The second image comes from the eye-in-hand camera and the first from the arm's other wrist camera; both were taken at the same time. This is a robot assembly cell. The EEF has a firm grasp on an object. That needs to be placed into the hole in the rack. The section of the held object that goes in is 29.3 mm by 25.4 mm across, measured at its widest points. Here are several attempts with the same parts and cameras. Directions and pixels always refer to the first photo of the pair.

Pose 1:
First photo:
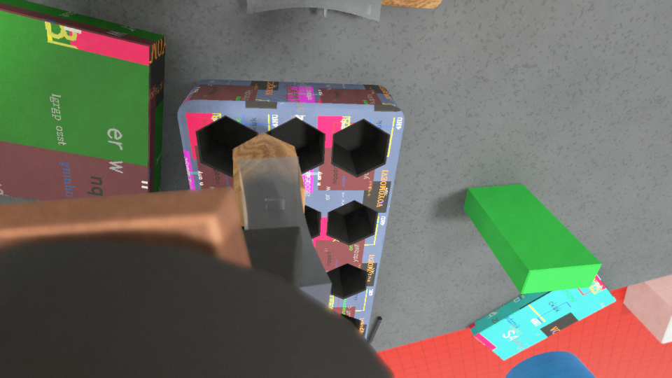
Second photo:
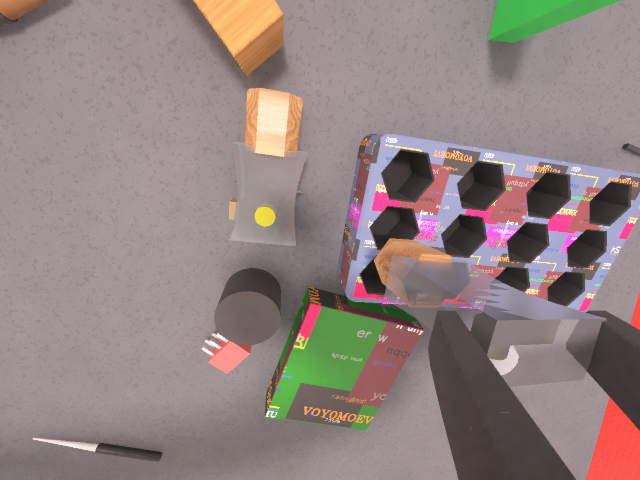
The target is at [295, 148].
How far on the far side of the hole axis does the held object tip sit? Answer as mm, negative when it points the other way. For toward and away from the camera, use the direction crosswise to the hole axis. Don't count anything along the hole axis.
-0.1
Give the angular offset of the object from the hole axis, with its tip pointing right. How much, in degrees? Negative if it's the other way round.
-8
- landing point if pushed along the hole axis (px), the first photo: [266, 146]

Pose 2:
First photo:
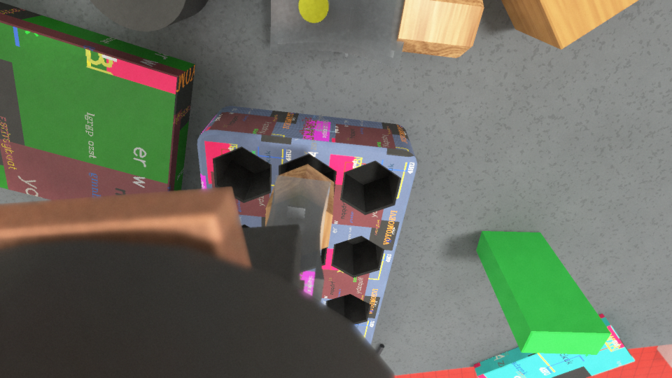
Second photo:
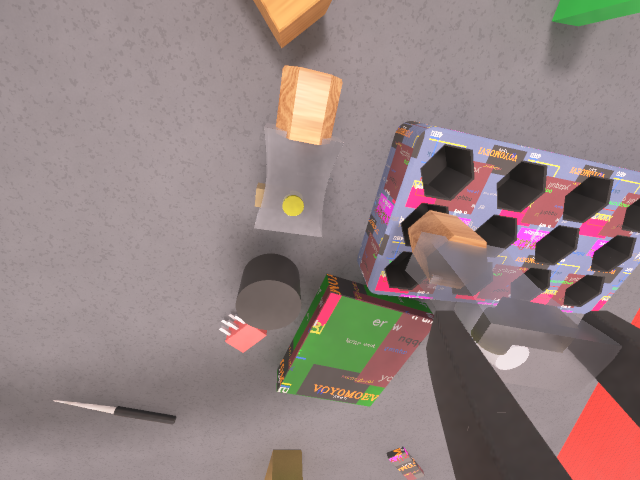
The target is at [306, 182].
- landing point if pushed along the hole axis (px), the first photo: [306, 182]

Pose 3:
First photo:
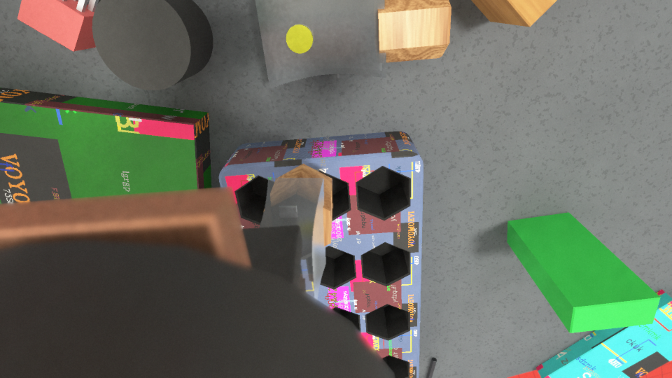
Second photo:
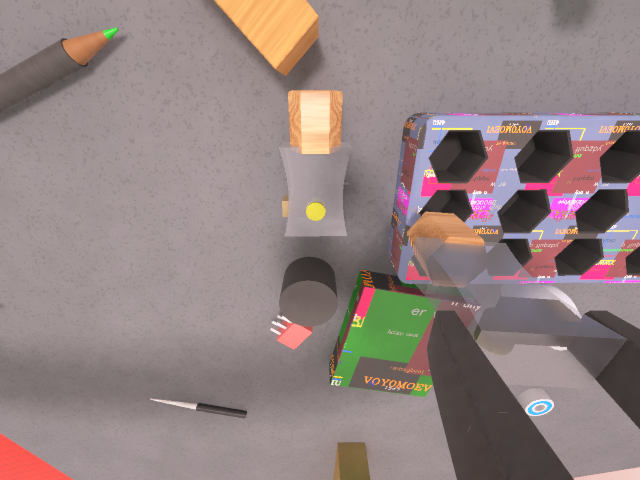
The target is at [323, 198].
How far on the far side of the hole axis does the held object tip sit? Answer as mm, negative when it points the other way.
-10.1
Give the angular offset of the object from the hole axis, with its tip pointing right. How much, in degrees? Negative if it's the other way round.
0
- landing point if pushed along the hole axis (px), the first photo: [307, 178]

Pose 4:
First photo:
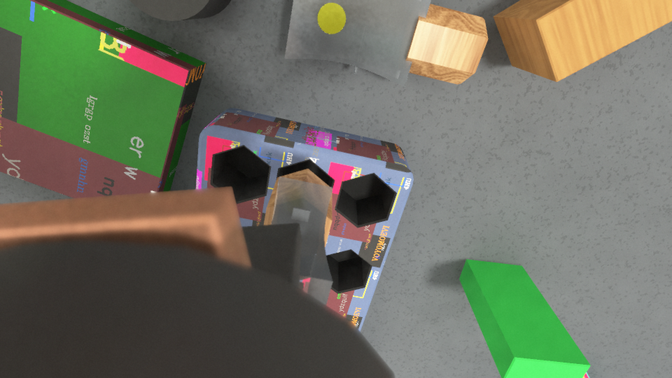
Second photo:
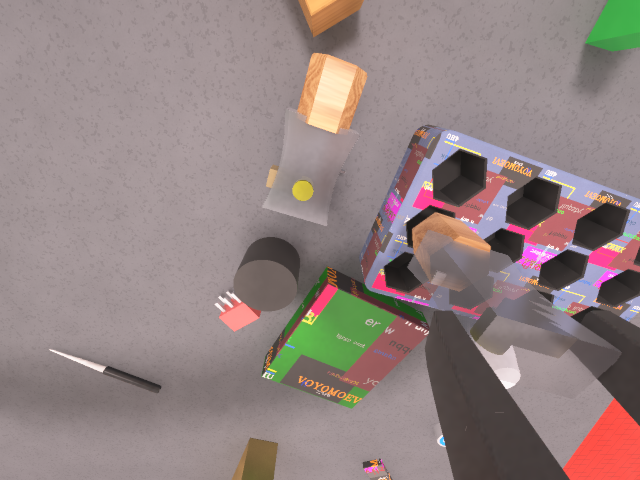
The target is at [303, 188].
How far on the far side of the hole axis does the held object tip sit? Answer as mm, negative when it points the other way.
0.1
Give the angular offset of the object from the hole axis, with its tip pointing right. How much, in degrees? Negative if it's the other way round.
-1
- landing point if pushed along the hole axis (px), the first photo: [303, 188]

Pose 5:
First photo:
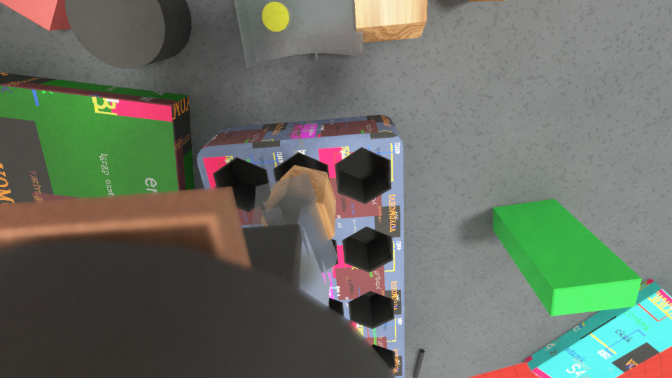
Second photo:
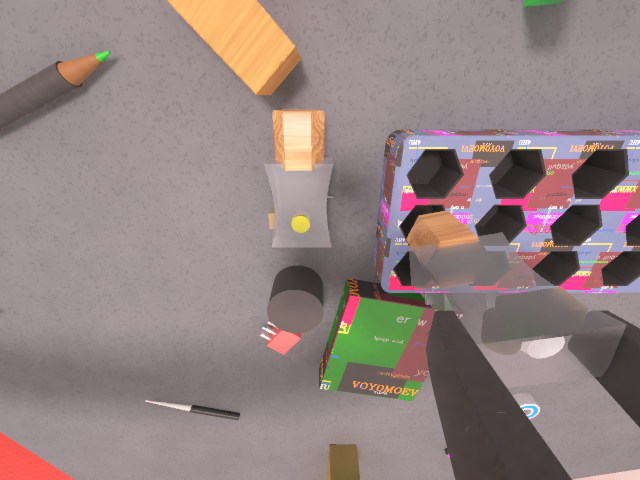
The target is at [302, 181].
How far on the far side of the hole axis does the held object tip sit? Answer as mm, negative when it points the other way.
-2.9
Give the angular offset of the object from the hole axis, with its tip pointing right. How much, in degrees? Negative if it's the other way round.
0
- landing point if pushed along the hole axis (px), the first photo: [308, 177]
